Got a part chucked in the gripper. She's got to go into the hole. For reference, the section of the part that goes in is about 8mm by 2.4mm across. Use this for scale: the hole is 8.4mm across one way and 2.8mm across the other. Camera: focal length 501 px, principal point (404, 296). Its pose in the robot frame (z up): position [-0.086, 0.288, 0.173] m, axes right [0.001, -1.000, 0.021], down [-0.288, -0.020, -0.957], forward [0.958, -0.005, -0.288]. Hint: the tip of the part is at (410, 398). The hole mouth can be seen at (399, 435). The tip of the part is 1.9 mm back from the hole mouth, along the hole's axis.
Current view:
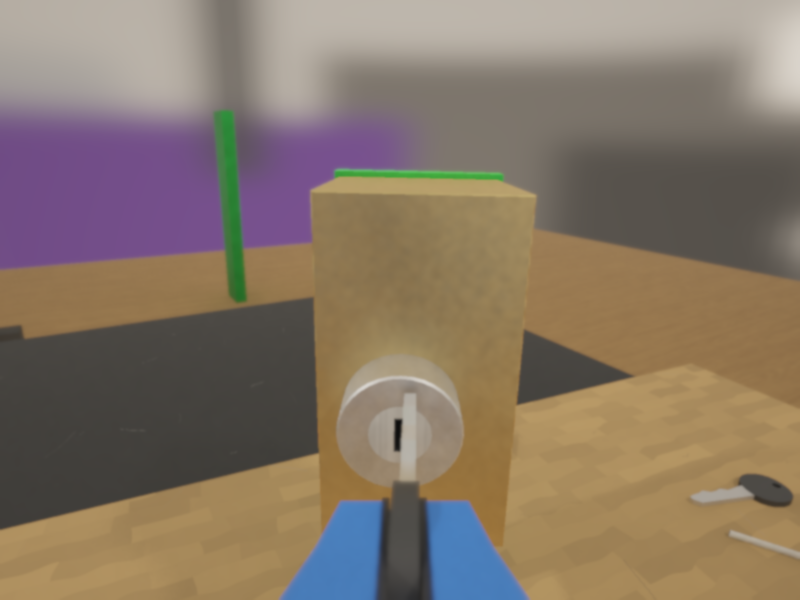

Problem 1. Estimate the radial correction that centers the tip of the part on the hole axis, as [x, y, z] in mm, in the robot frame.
[0.0, 2.0, -10.1]
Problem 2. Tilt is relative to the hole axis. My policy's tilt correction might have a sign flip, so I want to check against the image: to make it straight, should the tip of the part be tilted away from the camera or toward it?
The tip should be tilted away from the camera.
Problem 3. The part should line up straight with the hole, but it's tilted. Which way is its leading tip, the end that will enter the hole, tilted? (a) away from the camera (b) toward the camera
b
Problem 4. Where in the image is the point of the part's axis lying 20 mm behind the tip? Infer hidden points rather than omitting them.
(408, 457)
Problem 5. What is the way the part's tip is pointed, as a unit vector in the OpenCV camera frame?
[0.03, -0.32, 0.95]
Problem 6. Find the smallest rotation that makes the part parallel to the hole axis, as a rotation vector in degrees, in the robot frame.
[0, 2, 1]
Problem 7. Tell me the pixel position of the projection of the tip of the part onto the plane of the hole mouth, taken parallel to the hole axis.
(410, 394)
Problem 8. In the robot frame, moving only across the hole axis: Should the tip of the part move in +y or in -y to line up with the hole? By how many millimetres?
2.0 mm +y
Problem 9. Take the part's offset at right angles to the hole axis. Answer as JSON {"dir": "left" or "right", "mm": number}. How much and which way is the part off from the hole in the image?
{"dir": "right", "mm": 2.2}
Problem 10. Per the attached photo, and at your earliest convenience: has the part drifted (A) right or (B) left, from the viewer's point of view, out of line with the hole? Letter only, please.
A
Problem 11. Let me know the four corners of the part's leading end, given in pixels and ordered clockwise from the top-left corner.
(404, 393), (416, 393), (416, 403), (404, 403)
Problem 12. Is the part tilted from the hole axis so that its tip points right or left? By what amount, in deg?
1 deg right
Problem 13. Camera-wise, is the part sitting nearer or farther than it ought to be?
nearer
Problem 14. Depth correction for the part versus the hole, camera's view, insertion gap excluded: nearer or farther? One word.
farther
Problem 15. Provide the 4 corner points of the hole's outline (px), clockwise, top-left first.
(393, 418), (406, 418), (405, 451), (393, 451)
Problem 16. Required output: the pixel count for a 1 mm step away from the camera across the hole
4.0
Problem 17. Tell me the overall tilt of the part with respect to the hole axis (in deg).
2
